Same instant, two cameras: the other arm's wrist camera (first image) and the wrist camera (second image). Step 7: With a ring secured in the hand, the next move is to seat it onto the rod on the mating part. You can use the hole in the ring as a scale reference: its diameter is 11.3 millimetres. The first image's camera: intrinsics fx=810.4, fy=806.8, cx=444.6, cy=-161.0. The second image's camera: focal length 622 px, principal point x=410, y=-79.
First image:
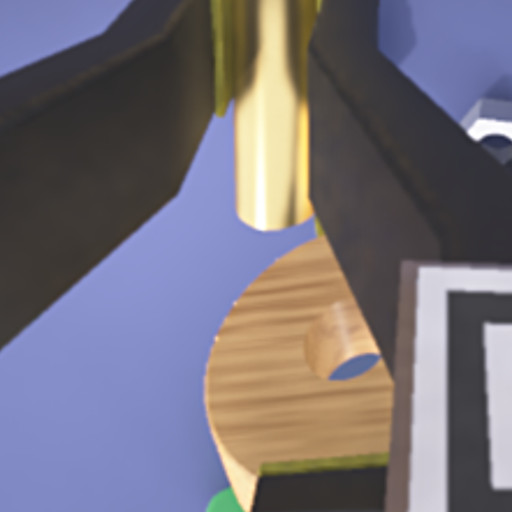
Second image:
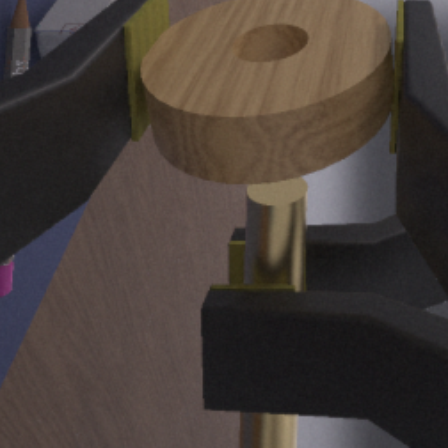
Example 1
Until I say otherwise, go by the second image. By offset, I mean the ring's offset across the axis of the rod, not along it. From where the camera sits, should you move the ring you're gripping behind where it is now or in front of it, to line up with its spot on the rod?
Behind
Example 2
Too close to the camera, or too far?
Too close.
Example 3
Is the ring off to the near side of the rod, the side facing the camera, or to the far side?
near
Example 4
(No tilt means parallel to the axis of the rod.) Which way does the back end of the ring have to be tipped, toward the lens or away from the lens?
Away from the lens
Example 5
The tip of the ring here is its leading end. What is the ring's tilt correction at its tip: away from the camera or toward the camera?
The tip needs 10.2° toward the camera.
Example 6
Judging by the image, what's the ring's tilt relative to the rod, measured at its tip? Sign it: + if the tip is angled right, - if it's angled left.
7.3°
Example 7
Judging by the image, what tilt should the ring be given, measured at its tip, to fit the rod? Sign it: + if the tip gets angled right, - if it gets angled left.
-7.3°
